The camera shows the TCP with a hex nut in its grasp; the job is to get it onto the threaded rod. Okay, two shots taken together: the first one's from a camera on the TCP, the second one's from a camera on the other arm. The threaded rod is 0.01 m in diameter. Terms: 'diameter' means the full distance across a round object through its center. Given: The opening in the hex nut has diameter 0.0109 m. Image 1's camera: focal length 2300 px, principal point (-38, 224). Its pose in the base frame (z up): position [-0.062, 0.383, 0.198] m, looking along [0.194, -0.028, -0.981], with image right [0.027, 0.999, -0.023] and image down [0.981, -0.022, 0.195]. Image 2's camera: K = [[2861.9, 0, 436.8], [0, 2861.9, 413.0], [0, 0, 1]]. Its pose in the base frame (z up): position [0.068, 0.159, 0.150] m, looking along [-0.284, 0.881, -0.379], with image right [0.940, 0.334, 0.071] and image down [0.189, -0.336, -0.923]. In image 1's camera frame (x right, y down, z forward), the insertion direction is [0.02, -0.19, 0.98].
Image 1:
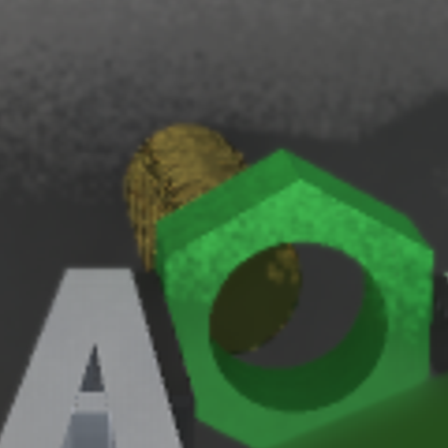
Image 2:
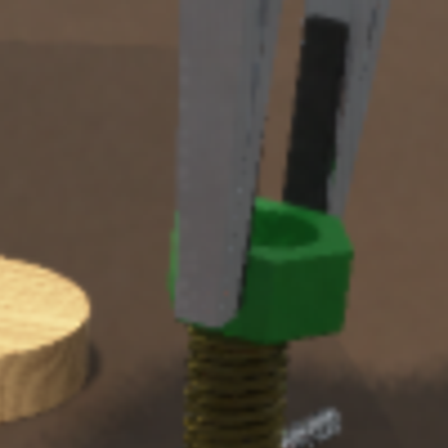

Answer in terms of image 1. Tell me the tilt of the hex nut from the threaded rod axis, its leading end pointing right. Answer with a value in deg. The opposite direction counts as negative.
-1
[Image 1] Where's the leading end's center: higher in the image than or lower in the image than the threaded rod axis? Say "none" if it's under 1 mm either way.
none
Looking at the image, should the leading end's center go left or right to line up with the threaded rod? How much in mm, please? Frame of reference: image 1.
left, 3.3 mm
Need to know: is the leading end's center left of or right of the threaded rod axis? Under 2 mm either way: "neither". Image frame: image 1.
right
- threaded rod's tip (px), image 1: (226, 284)
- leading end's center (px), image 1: (279, 287)
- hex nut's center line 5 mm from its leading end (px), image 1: (290, 310)
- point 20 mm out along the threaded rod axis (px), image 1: (259, 362)
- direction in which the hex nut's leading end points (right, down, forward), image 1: [0.00, -0.26, 0.97]
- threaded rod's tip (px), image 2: (239, 328)
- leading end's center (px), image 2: (254, 310)
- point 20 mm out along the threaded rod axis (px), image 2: (248, 127)
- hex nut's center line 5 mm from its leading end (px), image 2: (260, 262)
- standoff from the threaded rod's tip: 0.7 mm
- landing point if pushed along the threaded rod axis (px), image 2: (253, 317)
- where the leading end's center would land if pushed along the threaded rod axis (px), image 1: (278, 285)
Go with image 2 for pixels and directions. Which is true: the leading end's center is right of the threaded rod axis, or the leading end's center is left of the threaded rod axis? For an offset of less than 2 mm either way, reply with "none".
none
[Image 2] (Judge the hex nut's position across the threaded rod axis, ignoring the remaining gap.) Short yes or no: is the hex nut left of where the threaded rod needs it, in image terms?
No
